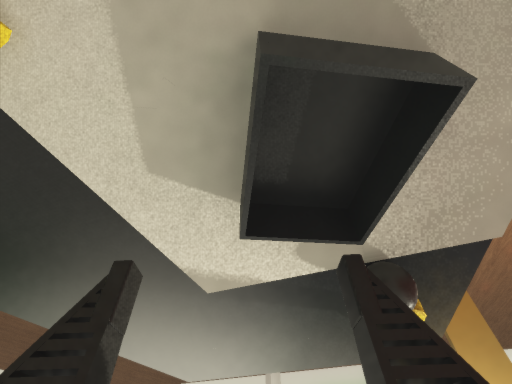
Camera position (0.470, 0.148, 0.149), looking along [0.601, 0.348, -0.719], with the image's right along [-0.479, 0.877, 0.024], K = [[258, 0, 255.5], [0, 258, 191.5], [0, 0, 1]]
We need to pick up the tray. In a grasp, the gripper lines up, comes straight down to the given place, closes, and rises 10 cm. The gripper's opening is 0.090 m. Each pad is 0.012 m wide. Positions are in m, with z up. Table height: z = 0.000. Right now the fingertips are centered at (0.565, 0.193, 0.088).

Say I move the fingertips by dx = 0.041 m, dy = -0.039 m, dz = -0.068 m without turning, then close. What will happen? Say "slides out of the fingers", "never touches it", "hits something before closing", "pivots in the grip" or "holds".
hits something before closing
